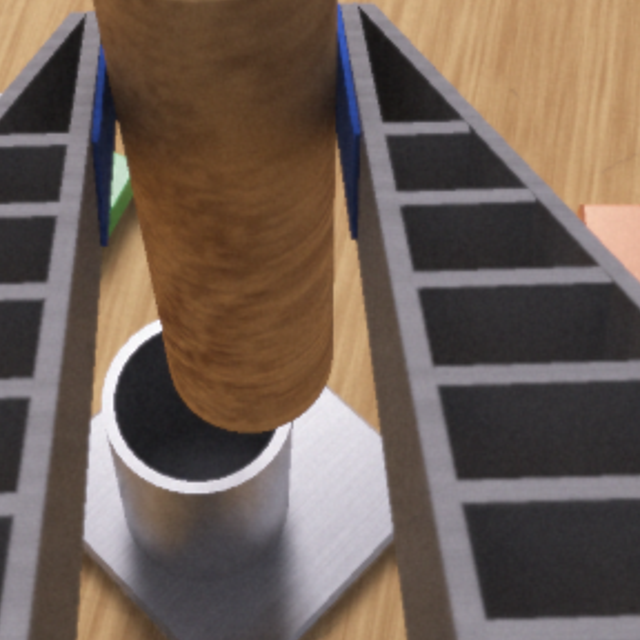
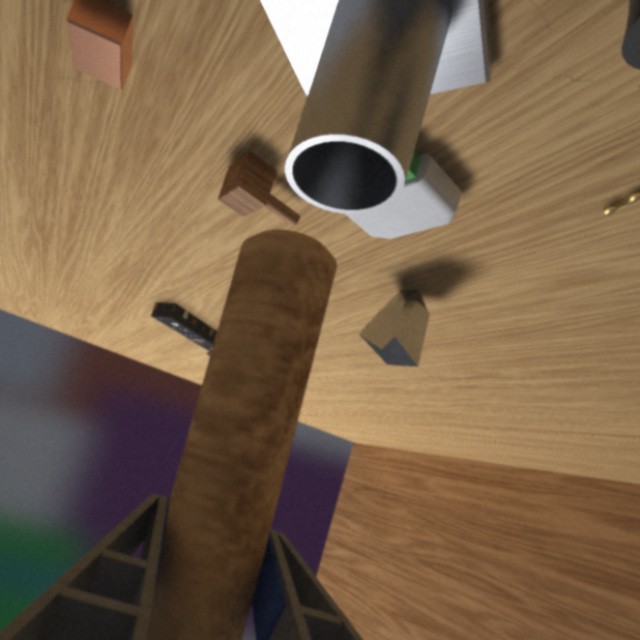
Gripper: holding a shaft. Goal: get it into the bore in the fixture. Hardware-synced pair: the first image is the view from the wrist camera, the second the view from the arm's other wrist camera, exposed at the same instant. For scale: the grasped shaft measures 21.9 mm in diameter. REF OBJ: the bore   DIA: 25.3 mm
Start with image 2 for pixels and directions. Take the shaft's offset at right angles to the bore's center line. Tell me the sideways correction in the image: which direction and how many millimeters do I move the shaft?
Right, 6.7 mm

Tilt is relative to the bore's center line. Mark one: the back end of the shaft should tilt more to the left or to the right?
left

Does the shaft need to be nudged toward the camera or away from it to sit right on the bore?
Away from it

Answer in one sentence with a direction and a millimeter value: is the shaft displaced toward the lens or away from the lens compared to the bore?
It is displaced 5.9 mm toward the lens.

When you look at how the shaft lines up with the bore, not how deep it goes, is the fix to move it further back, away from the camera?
Yes
